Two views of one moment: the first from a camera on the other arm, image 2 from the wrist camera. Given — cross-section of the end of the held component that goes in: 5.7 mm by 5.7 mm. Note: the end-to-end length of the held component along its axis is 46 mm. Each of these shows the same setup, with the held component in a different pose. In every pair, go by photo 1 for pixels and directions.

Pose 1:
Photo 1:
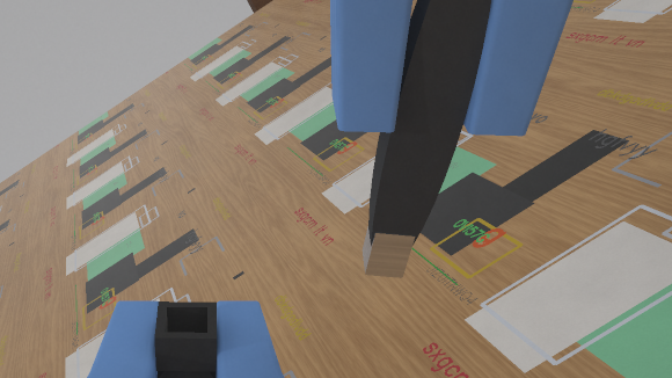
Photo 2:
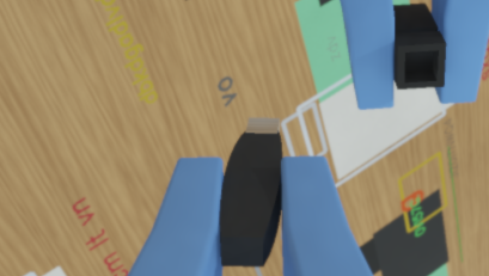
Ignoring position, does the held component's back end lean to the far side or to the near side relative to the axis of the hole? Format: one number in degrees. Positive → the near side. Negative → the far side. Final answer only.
7
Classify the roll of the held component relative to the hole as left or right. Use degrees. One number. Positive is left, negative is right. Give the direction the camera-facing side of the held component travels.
3
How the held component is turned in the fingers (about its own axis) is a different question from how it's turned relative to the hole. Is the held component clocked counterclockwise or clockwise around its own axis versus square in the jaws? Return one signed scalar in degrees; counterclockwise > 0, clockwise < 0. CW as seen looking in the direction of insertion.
0
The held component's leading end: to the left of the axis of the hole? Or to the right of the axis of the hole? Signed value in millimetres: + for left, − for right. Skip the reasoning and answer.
-28.7
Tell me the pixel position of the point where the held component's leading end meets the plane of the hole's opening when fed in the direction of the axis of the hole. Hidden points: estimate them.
[378, 283]

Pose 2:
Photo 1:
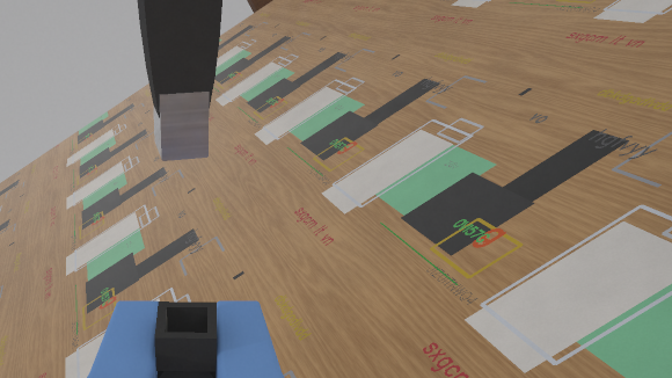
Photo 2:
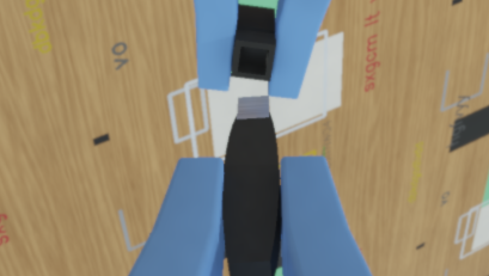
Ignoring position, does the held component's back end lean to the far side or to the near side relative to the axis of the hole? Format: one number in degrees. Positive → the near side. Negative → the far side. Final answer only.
-2
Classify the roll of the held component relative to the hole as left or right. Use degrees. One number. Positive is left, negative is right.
-12
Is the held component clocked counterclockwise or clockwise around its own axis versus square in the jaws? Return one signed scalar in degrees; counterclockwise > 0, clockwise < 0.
4
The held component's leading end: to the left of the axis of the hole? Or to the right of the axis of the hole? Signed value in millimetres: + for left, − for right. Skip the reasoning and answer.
0.3
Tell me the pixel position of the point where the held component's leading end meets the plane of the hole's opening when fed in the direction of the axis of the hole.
[184, 333]

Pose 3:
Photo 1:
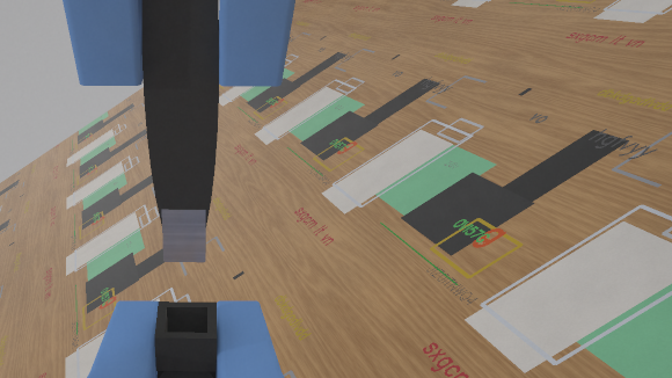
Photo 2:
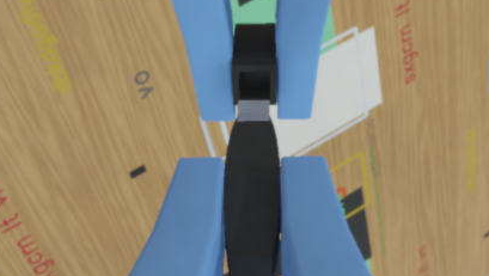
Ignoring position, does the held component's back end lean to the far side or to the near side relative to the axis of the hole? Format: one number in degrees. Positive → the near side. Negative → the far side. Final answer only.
0
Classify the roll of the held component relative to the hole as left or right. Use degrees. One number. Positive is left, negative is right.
0
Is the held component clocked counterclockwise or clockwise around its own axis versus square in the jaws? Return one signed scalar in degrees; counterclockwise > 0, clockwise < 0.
0
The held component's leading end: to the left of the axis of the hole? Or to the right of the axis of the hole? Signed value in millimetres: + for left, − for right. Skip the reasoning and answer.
0.0
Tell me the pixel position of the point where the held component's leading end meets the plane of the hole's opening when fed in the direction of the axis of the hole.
[186, 319]

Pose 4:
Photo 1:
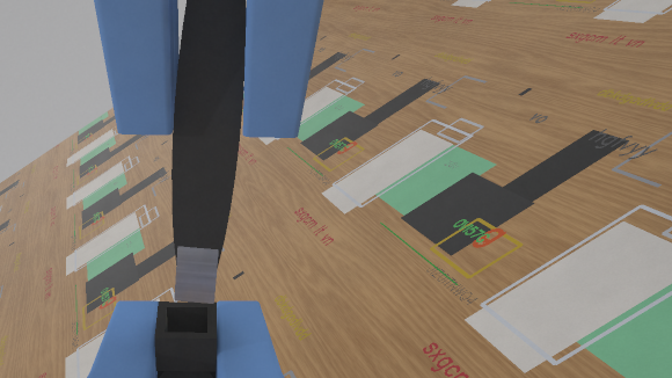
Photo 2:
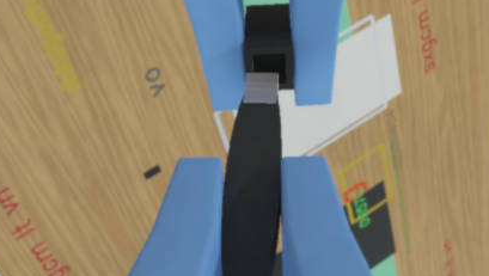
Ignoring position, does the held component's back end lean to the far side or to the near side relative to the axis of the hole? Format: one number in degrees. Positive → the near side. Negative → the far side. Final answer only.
-14
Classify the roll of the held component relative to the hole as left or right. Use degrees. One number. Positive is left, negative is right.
2
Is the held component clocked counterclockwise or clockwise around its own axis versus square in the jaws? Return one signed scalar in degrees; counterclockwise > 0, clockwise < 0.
0
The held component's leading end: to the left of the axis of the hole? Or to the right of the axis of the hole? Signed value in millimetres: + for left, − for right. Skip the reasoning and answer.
-1.3
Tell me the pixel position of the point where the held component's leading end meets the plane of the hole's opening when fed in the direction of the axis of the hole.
[195, 314]

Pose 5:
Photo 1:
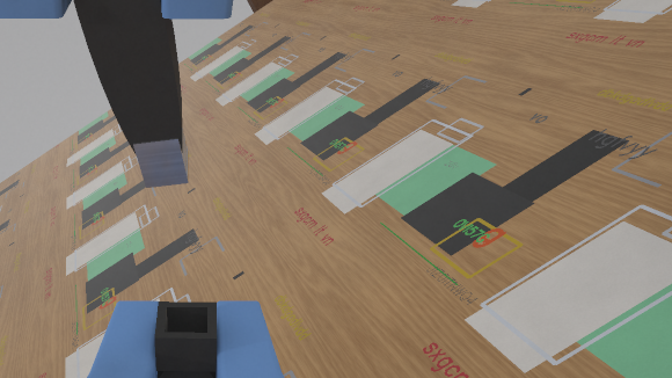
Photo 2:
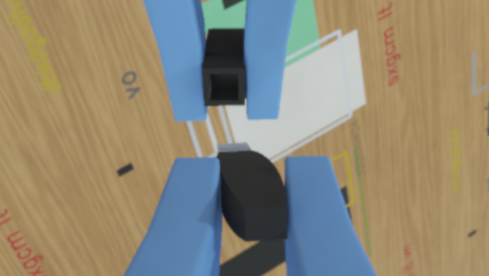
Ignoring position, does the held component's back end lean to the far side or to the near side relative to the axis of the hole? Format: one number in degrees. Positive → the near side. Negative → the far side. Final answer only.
19
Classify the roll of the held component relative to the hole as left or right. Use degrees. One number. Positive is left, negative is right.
0
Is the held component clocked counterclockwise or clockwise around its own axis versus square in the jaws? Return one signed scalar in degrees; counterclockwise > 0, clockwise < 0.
1
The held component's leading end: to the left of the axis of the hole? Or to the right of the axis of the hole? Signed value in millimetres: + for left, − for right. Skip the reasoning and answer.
2.2
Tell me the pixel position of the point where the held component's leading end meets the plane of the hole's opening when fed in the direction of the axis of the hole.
[171, 303]
